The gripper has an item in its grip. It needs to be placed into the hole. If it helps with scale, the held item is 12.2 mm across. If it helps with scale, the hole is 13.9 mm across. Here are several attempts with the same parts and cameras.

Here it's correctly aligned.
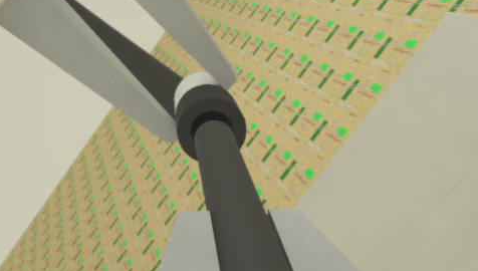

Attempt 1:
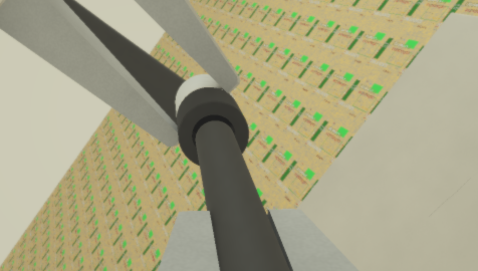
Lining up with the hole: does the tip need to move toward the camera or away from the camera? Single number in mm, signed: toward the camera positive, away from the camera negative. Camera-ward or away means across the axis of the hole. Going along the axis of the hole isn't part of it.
-0.1

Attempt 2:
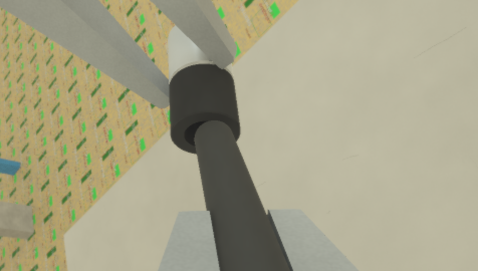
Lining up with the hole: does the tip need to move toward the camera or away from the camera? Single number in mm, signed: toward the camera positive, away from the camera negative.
-4.1

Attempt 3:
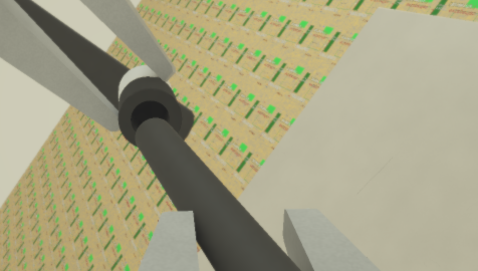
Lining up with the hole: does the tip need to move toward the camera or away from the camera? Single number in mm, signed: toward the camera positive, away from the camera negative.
-1.5

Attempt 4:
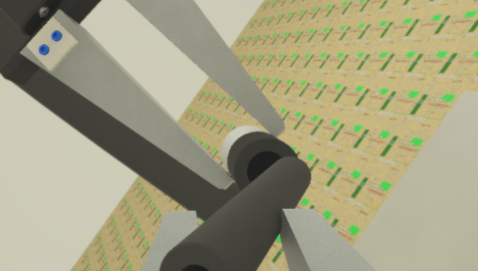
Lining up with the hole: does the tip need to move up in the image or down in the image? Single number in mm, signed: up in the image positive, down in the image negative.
-1.9

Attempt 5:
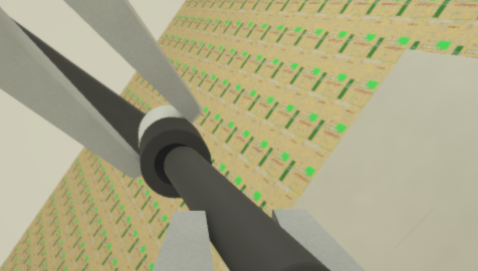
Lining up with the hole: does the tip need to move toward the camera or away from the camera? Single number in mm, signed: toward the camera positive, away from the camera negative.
0.7

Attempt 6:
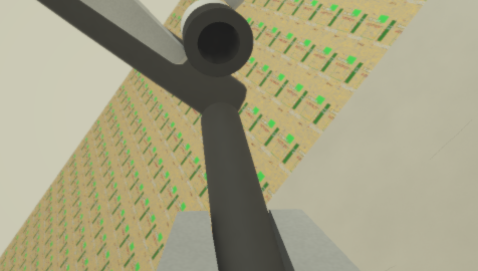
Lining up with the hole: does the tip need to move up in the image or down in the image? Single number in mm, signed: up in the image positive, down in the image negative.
21.7

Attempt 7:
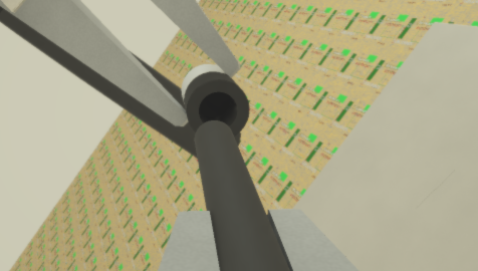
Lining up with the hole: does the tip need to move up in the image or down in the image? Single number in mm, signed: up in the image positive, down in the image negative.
3.3
